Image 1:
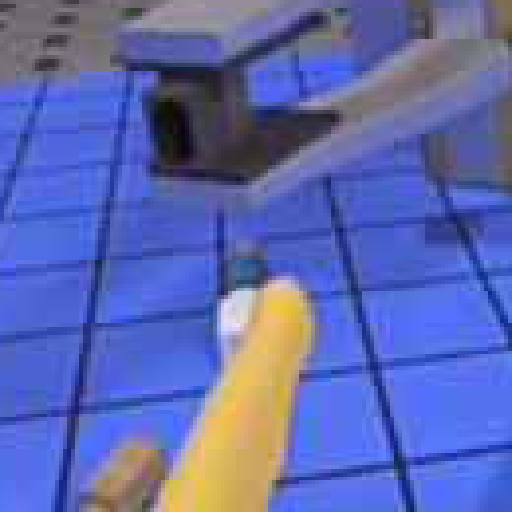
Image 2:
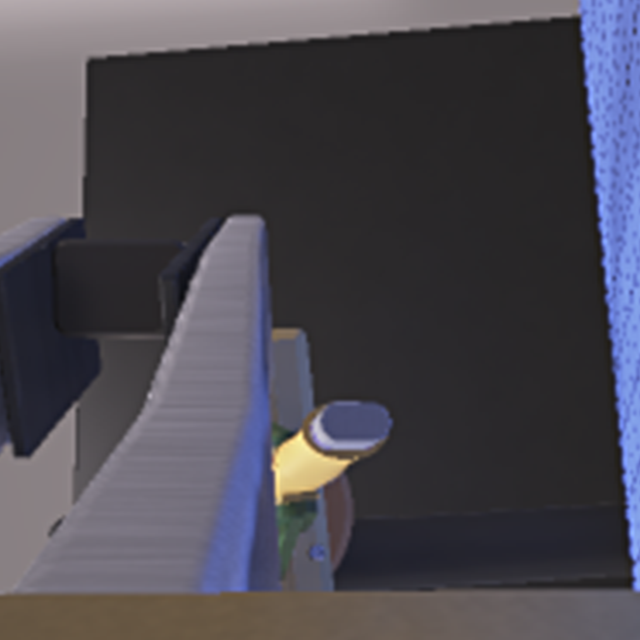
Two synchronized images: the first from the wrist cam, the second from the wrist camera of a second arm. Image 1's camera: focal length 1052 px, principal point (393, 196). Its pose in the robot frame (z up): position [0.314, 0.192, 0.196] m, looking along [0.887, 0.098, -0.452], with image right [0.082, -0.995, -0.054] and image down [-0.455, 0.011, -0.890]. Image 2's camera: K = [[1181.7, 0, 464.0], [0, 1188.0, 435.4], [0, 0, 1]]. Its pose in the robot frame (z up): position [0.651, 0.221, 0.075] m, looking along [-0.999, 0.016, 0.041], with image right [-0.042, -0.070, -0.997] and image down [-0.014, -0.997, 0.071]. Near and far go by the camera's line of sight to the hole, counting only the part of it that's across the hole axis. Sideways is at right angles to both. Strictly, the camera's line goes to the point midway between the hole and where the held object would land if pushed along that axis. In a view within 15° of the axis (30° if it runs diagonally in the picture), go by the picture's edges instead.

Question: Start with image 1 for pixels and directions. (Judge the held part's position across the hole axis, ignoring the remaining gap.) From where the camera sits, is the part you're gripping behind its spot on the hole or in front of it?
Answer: Behind
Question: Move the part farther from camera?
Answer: No
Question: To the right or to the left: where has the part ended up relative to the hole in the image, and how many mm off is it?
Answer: To the right, 32.9 mm
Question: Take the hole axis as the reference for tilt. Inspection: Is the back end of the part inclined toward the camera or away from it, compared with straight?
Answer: The back end is inclined 18° toward the camera.
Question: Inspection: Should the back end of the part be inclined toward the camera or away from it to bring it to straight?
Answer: The back end should be inclined 18° away from the camera.
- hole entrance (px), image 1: (173, 133)
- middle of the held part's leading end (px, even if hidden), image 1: (287, 308)
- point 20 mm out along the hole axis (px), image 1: (127, 178)
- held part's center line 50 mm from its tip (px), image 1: (246, 420)
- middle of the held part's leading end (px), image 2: (355, 421)
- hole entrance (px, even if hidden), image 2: (163, 297)
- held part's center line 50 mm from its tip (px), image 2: (315, 456)
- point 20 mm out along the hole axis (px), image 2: (192, 303)
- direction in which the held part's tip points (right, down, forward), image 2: [0.25, -0.13, -0.96]
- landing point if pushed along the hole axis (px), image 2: (348, 426)
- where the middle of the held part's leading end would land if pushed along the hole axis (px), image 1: (306, 272)
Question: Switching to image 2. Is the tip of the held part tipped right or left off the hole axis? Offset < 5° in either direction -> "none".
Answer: right
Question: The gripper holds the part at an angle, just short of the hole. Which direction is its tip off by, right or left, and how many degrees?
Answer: Right, 14 degrees
